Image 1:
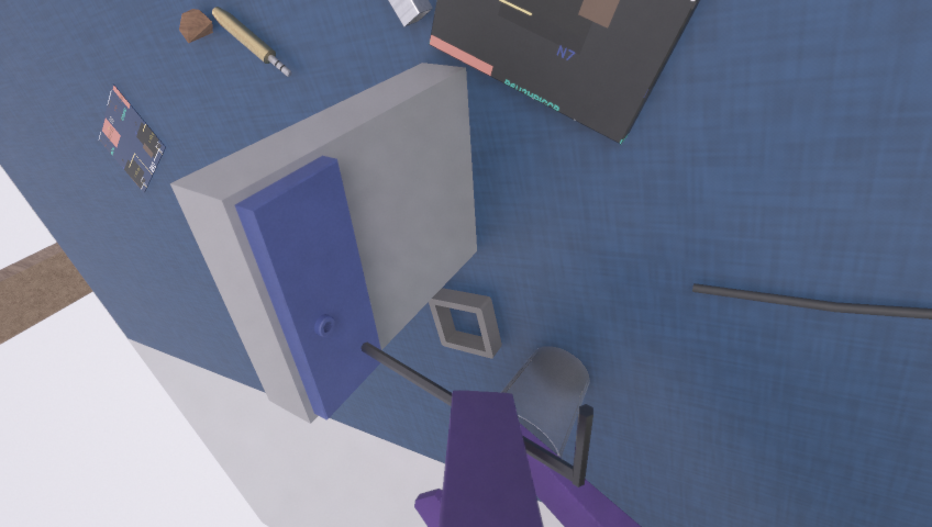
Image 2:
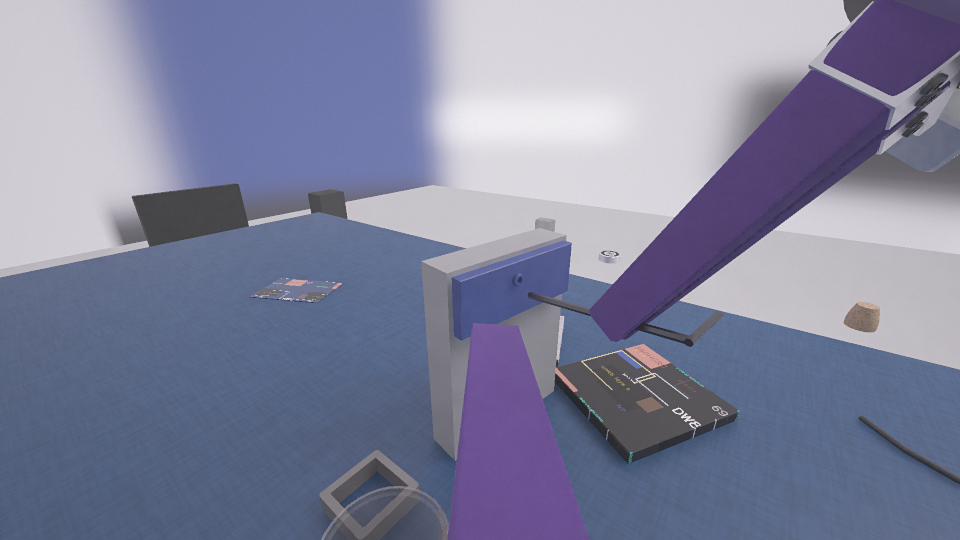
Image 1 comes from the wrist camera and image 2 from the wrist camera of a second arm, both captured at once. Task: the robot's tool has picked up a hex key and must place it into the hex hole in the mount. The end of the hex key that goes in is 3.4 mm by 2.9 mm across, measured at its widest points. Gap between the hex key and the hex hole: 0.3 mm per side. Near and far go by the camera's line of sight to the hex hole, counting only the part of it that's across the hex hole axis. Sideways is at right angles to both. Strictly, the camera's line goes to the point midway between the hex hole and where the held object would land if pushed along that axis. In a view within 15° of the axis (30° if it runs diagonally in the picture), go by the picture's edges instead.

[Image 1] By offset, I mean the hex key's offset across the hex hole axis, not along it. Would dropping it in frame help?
No

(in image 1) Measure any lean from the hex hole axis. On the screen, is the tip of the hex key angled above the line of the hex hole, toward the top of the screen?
Yes

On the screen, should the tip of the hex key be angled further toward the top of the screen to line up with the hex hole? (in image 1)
No

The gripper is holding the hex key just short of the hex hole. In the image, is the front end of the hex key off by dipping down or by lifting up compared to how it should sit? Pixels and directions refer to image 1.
up

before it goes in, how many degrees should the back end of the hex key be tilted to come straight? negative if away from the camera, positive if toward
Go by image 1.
-3.8°

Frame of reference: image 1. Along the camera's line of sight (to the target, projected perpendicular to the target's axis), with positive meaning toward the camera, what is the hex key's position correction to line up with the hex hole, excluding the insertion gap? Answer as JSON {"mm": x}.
{"mm": 5.9}
